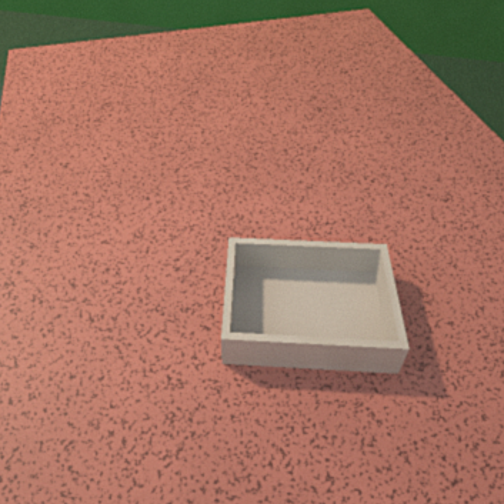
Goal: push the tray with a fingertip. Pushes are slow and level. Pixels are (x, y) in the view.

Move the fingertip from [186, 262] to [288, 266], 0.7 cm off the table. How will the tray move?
It slides, and turns clockwise by about 30° (seen from above).
